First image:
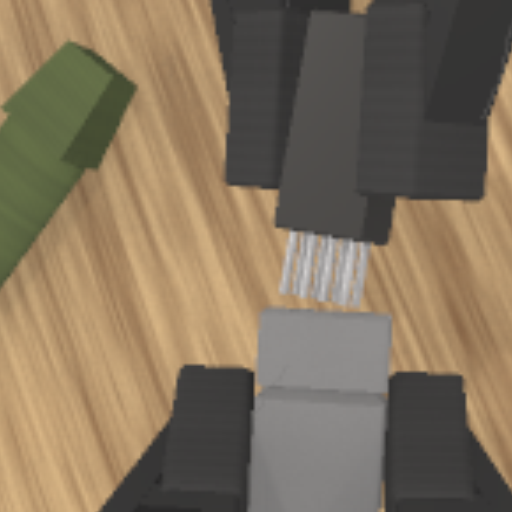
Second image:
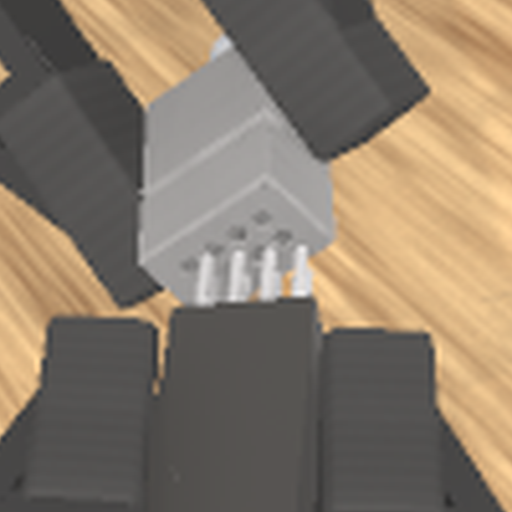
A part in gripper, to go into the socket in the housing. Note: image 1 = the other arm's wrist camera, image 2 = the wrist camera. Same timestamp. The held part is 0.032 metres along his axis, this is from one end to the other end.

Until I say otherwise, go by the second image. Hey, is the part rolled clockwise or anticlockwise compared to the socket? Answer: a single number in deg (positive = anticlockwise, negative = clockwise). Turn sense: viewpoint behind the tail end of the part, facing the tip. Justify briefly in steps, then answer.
Across its tip, its midline runs from (206, 270) to (309, 261)
Matched to the socket, that would run from (217, 288) to (298, 243)
So it's rolled about 29° clockwise
Answer: -29
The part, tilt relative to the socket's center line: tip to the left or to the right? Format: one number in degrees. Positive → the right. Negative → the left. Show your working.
Tip at (257, 266)
20 mm back along its center line: (236, 446)
If it were straight, that would be at (260, 434)
The difference has a component of 23.9 px to the left
At about 13.8 px/mm, that's 23.9 / 13.8 = 1.7 mm
Its tail end leans asin(1.7 / 20) = 5° that way, so its tip points to the right
Answer: +5
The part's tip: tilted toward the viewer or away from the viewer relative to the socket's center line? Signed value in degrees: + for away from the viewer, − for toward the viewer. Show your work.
Tip at (257, 266)
20 mm back along its center line: (236, 446)
If it were straight, that would be at (260, 434)
The difference has a component of 13.3 px away from the viewer
At about 9.81 px/mm, that's 13.3 / 9.81 = 1.4 mm
Its tail end leans asin(1.4 / 20) = 4° that way, so its tip points toward the viewer
Answer: -4
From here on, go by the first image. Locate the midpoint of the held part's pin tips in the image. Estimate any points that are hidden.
(319, 300)
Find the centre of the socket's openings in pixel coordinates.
(327, 312)
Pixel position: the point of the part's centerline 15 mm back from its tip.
(342, 165)
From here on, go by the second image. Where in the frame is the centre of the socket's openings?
(236, 253)
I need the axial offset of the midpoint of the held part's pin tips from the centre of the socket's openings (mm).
1.2
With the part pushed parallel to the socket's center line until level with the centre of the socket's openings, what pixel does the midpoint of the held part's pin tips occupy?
(257, 256)
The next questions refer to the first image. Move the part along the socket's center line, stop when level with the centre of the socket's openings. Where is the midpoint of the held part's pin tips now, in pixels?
(318, 310)
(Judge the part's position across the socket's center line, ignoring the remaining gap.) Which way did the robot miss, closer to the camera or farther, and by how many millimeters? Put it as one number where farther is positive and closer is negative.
+1.4 mm
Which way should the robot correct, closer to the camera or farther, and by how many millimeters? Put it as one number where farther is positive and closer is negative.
-1.4 mm
